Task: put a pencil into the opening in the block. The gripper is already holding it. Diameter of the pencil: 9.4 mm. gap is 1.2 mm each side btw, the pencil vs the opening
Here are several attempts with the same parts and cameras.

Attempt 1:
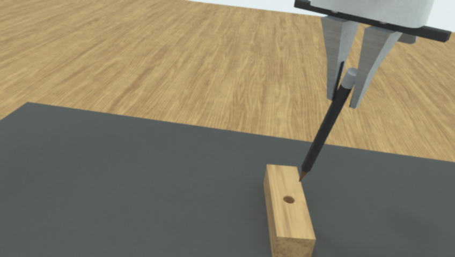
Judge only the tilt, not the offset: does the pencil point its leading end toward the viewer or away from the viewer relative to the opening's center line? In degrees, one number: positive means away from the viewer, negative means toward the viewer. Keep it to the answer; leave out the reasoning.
18

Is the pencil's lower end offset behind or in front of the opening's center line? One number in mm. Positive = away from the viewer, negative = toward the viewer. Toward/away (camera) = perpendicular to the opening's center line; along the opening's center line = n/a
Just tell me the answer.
3
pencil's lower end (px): [299, 181]

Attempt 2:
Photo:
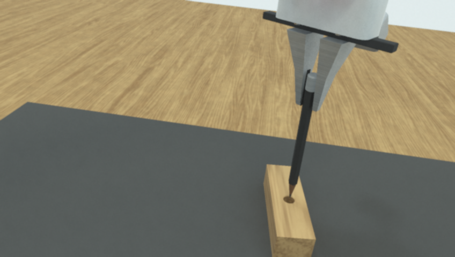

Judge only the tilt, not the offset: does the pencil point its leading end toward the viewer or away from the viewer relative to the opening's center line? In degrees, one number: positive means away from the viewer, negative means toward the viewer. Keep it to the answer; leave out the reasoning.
10

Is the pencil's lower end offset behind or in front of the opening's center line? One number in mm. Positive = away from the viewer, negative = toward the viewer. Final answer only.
0
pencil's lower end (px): [289, 197]

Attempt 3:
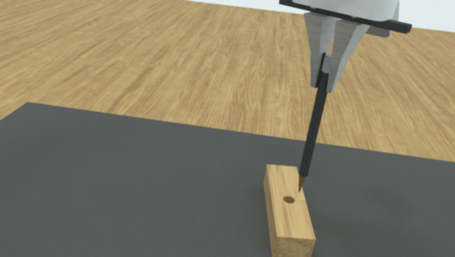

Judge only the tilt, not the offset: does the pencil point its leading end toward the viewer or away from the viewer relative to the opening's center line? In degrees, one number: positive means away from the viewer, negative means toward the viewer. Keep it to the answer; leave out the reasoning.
0
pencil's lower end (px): [298, 192]

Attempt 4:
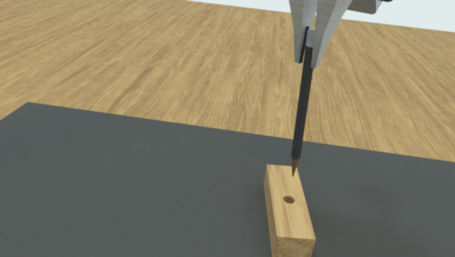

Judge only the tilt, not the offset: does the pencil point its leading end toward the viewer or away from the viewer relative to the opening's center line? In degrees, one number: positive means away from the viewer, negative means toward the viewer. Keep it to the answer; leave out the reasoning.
-2

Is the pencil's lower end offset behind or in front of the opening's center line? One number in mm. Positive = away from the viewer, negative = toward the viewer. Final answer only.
-2
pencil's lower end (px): [292, 176]

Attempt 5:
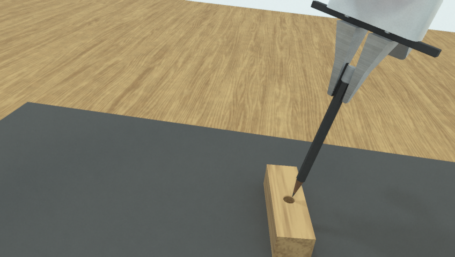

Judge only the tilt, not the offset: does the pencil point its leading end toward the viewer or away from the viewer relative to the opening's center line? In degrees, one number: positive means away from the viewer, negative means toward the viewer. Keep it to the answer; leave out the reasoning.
-3

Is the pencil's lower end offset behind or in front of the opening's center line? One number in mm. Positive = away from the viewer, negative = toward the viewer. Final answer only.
-2
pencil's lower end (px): [292, 196]

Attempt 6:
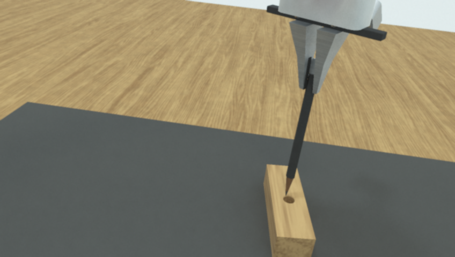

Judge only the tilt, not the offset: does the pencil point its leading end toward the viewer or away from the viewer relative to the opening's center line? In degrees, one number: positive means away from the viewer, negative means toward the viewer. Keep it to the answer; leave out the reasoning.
-9

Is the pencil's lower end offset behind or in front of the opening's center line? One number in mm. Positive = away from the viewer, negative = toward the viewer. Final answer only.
4
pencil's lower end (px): [285, 195]

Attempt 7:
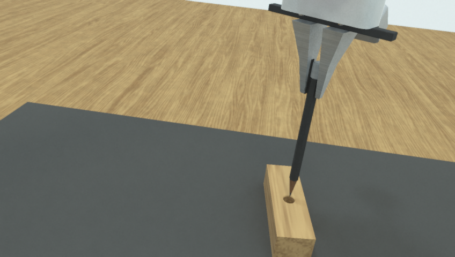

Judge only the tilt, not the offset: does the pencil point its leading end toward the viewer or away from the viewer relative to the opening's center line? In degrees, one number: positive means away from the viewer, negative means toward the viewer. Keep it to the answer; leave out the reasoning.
0

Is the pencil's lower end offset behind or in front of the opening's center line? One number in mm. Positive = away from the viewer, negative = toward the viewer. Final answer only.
0
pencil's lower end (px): [289, 196]

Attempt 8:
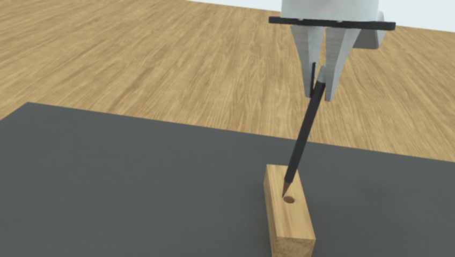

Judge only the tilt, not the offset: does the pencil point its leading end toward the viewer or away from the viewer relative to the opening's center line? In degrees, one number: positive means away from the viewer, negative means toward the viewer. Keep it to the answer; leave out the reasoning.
-3
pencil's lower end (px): [282, 197]
